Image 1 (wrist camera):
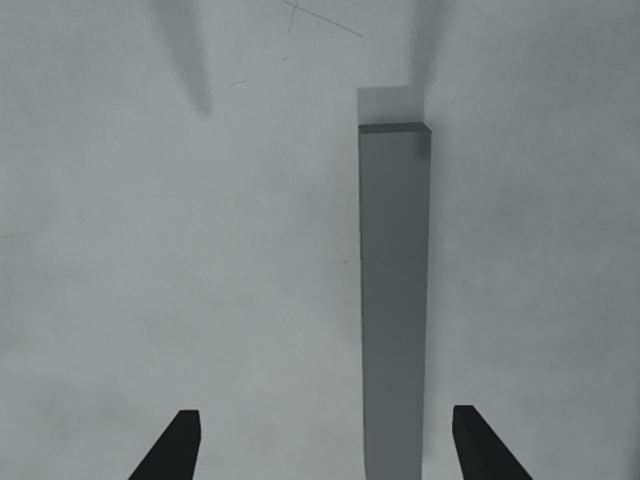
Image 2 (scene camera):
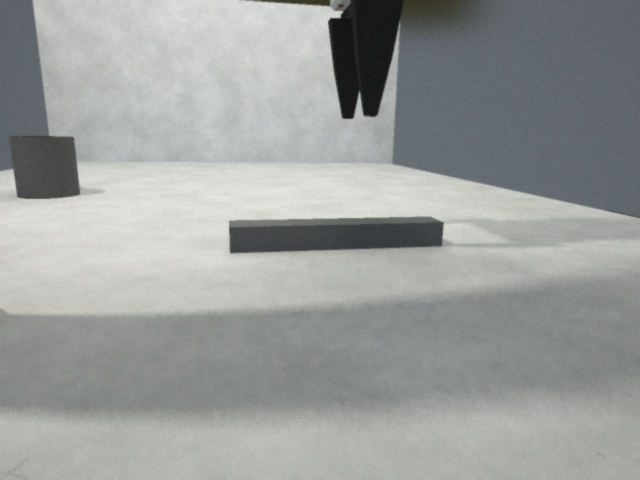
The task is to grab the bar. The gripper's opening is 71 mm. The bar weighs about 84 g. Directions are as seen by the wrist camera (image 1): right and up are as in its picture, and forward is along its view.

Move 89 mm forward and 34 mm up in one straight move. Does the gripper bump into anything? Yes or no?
Yes

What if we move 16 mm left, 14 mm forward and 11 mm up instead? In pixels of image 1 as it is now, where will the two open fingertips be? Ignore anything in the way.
(156, 371) and (387, 367)

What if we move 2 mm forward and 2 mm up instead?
(202, 413) and (450, 409)

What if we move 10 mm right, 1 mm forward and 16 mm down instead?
(235, 475) and (485, 471)
